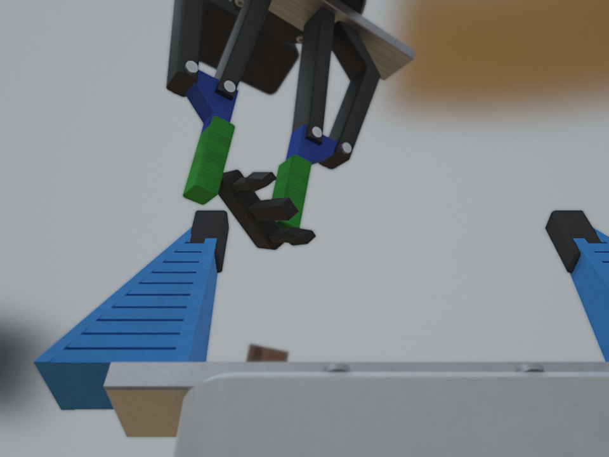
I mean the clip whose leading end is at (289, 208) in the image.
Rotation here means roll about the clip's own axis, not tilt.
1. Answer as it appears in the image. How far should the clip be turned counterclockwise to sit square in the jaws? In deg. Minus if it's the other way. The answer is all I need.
32
